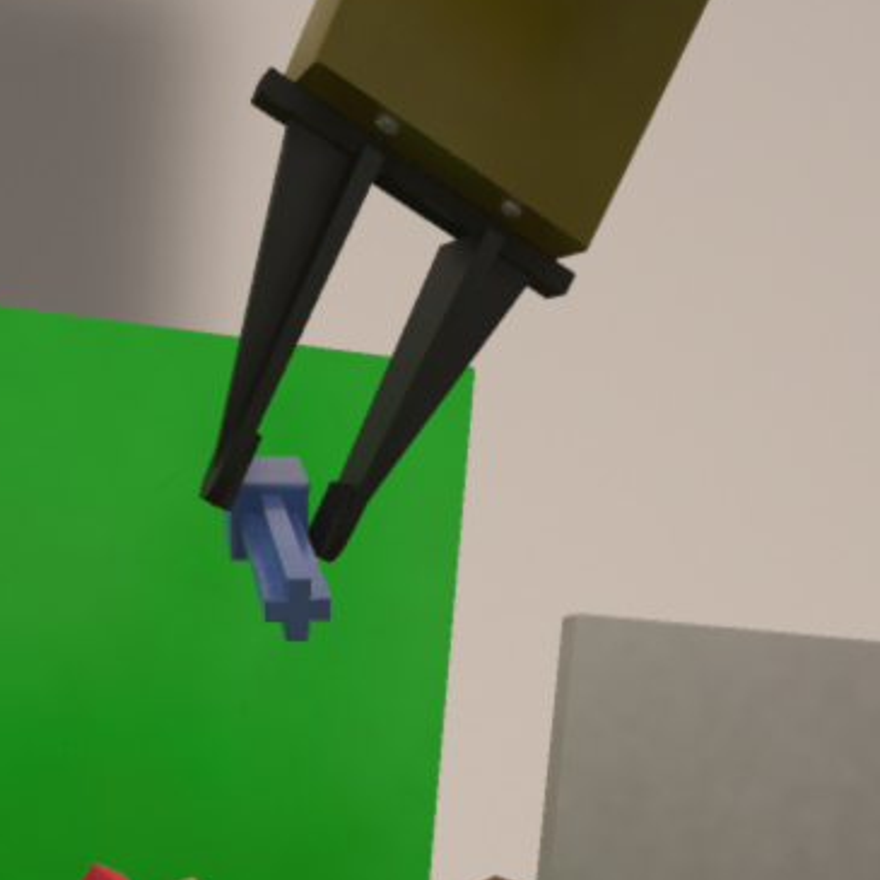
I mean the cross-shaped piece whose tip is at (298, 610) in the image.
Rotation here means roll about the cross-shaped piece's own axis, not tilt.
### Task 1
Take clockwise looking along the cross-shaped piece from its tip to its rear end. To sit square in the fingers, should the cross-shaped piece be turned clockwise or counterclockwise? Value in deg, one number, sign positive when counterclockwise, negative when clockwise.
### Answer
-28
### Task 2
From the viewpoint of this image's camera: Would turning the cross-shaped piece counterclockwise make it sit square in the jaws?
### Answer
No
